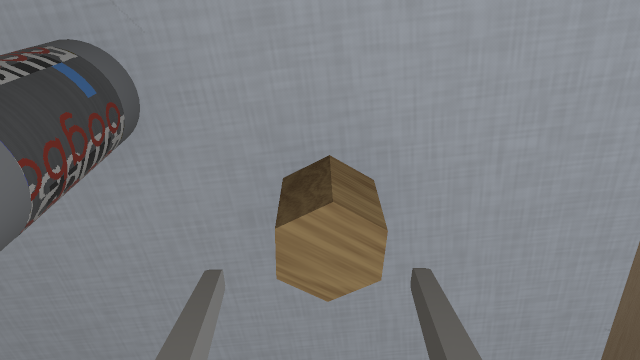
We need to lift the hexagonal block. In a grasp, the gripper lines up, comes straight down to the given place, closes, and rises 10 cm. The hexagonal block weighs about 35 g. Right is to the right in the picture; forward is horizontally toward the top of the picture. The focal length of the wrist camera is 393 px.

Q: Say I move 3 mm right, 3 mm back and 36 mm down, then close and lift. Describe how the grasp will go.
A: It's held firmly, and lifts cleanly.

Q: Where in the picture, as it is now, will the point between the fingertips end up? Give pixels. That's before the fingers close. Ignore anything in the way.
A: (325, 222)
